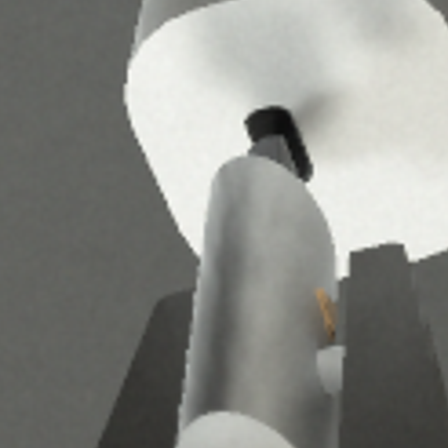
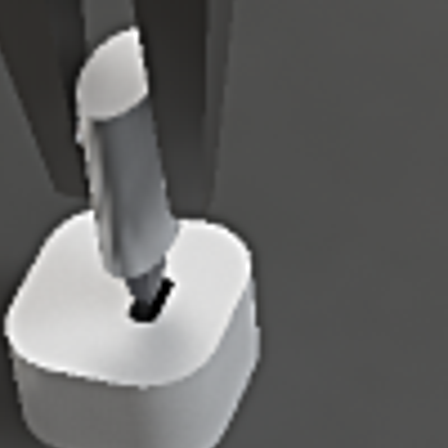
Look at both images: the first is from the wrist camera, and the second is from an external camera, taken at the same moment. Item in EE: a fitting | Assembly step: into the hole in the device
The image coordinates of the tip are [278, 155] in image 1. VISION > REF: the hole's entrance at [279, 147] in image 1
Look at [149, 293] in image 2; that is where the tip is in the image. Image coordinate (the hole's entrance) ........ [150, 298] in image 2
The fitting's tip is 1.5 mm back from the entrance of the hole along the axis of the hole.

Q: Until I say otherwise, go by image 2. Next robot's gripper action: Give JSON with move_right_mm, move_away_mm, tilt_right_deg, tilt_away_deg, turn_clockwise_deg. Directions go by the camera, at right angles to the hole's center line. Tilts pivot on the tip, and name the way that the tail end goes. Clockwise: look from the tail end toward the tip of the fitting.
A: {"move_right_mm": 0.0, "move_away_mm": 0.1, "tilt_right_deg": 0, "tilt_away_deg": 0, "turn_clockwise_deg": 0}
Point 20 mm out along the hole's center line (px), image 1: [272, 267]
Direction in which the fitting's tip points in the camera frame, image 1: [0.00, -0.55, 0.84]
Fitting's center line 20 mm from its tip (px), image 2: [138, 206]
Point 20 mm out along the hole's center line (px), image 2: [138, 212]
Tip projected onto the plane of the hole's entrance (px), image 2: [150, 299]
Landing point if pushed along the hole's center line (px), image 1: [279, 147]
